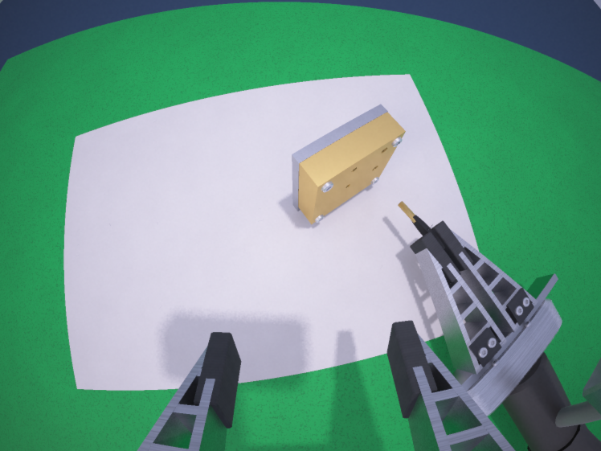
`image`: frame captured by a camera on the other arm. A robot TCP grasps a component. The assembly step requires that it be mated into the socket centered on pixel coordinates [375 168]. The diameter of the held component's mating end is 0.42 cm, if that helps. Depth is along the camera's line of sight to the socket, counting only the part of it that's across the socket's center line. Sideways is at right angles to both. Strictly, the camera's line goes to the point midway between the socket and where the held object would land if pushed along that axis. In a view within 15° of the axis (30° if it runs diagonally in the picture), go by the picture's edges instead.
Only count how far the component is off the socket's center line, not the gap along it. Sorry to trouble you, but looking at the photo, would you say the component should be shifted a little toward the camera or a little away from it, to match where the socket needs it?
toward

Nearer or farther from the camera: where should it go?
nearer

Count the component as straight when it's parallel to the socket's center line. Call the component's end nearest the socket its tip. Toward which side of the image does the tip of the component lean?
Left

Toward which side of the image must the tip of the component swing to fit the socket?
Right
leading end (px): [400, 203]
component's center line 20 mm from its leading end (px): [421, 226]
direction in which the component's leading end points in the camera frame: [-0.59, -0.73, 0.36]
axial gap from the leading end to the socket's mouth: 25 mm
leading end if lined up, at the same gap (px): [401, 200]
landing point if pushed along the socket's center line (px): [375, 172]
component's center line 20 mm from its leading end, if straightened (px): [419, 228]
